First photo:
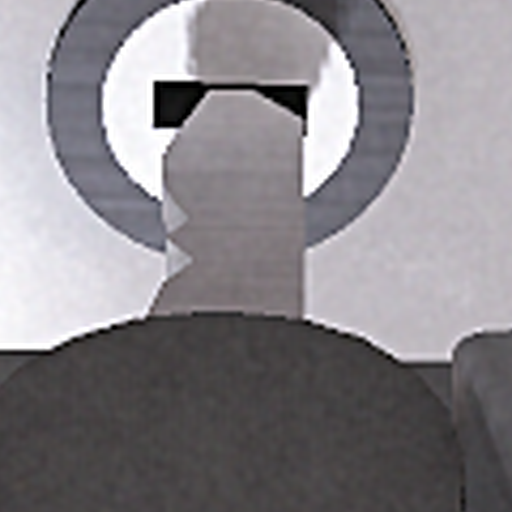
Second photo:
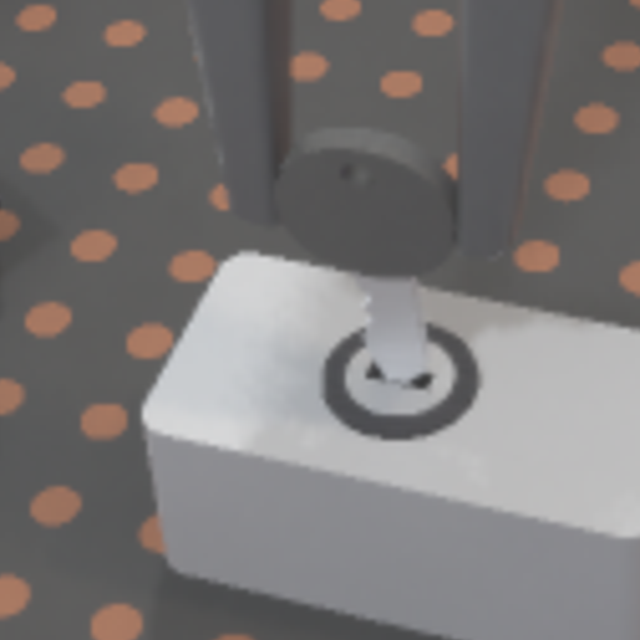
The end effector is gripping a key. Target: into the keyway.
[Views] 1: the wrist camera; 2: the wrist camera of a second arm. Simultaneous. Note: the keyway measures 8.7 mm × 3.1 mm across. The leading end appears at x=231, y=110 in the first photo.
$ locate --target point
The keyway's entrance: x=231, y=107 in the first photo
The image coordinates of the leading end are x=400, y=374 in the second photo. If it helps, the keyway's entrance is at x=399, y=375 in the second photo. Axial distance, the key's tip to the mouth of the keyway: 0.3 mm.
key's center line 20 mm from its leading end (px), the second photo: x=381, y=271
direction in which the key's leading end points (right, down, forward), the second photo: [0.13, 0.68, 0.72]
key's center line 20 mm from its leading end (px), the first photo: x=219, y=332
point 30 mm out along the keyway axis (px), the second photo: x=388, y=203
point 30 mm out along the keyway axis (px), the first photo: x=242, y=415
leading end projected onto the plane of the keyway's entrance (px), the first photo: x=231, y=107
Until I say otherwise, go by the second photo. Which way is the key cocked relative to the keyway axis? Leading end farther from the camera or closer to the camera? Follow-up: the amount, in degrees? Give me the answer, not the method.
4° farther
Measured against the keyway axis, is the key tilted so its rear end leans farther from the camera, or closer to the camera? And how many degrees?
4° closer
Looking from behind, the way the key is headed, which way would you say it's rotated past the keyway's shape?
Counterclockwise.
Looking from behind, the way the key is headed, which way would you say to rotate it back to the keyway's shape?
Clockwise.
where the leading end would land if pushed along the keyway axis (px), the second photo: x=400, y=375
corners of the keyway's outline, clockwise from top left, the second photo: x=372, y=360, x=435, y=374, x=427, y=390, x=364, y=377
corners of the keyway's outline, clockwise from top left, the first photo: x=154, y=79, x=310, y=85, x=306, y=135, x=152, y=129
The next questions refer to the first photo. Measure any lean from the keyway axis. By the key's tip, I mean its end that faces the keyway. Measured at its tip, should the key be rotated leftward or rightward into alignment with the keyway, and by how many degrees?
Leftward, 3°
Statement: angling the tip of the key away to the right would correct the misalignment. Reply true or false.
false
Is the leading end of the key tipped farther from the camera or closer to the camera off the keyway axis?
closer
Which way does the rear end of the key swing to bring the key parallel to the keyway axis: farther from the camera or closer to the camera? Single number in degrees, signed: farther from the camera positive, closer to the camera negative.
-5
